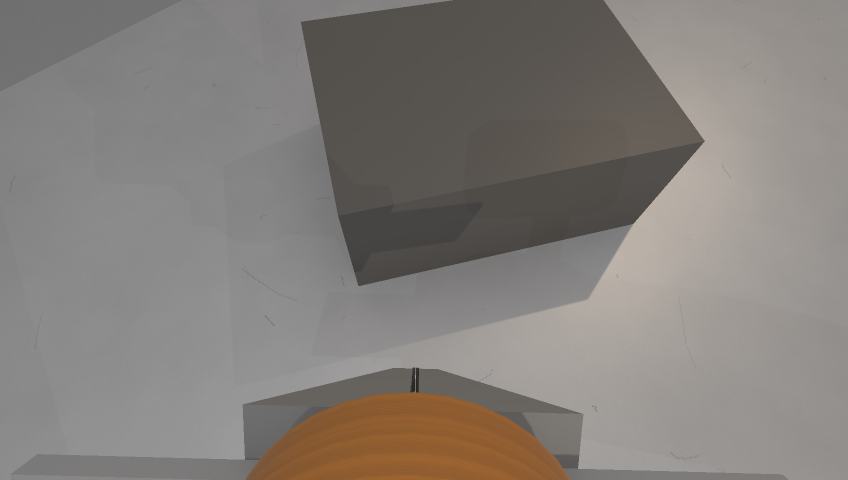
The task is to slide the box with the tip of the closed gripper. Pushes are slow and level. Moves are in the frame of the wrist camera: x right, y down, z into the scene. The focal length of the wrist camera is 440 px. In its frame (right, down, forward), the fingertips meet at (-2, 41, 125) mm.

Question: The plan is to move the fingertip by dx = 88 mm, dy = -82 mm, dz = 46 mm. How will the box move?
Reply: It slides, and turns counterclockwise by about 15° (seen from above).
